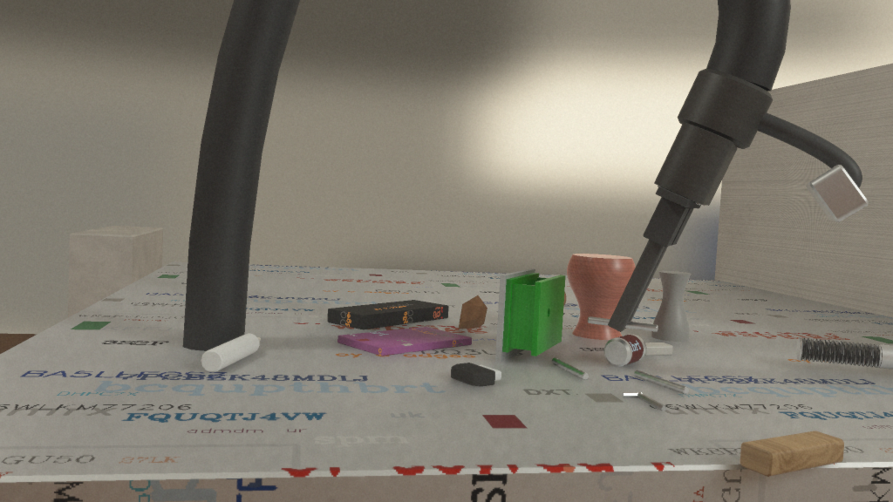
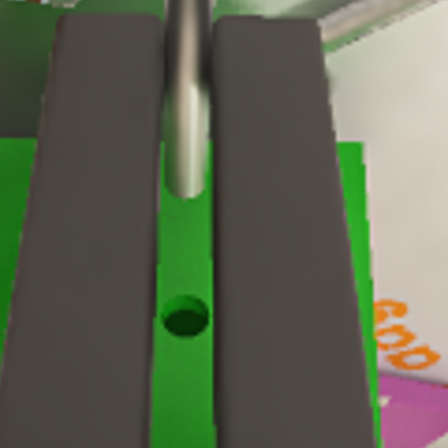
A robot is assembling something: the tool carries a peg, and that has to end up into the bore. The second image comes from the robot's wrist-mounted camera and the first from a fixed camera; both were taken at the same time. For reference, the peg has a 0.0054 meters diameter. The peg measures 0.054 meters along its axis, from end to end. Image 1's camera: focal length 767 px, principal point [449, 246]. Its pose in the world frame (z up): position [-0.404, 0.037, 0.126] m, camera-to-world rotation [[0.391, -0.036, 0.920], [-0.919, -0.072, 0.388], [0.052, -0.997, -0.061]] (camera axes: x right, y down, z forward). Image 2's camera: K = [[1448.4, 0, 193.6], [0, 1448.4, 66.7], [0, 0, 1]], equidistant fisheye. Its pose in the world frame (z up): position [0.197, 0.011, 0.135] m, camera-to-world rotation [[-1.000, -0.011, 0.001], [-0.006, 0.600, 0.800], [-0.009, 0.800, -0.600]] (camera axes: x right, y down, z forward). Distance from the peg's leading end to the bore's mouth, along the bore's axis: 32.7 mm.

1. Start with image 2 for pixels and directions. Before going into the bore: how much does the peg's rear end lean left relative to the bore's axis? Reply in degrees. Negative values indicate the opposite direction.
-1

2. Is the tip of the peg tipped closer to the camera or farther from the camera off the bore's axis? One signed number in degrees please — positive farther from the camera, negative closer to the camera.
-1

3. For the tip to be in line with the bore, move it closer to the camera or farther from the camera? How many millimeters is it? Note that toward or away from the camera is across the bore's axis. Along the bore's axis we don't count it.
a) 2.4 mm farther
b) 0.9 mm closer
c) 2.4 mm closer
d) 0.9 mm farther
c

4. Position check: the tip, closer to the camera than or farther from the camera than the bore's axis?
Farther
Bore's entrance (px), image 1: [548, 312]
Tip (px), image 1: [588, 319]
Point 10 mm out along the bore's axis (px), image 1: [560, 313]
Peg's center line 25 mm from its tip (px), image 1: [619, 323]
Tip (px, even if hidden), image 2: [184, 183]
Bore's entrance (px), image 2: [185, 316]
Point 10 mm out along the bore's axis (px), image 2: [185, 284]
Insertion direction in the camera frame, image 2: [-0.01, 0.60, 0.80]
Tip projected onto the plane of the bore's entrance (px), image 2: [184, 301]
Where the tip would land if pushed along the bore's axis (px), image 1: [548, 315]
